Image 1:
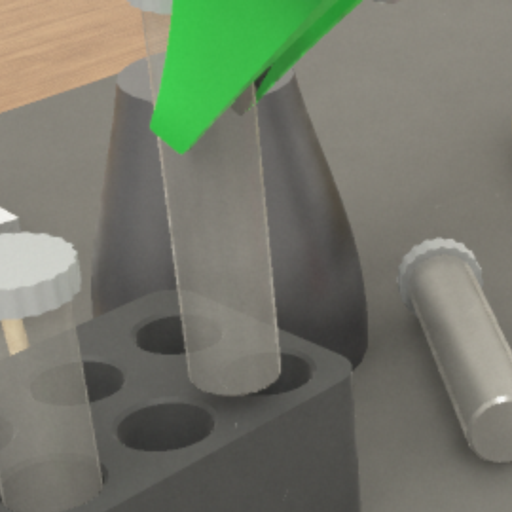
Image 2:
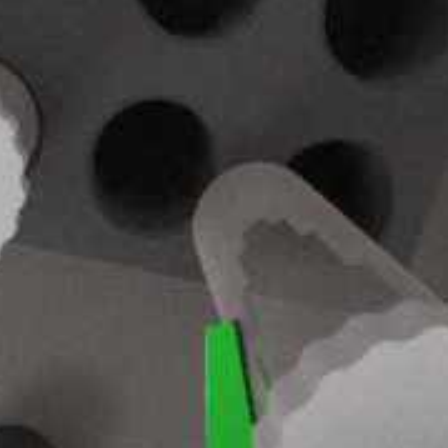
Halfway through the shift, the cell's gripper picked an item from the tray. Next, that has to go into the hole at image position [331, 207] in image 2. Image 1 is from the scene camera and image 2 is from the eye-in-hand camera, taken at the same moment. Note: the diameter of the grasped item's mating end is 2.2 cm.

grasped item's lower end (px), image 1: (235,375)
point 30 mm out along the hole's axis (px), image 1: (255,262)
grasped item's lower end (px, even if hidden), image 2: (254,225)
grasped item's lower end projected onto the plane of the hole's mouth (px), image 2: (249,218)
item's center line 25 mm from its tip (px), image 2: (278,260)
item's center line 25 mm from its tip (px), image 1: (225,282)
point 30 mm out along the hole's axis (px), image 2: (374,245)
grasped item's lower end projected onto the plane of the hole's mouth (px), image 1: (238,398)
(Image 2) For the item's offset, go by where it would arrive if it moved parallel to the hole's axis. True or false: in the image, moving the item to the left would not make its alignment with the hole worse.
False
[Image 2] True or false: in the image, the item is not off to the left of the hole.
False
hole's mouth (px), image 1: (266,370)
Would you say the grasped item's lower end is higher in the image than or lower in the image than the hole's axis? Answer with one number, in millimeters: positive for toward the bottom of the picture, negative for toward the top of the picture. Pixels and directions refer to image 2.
2.0
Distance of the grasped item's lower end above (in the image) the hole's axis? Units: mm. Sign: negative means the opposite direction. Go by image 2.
-2.0
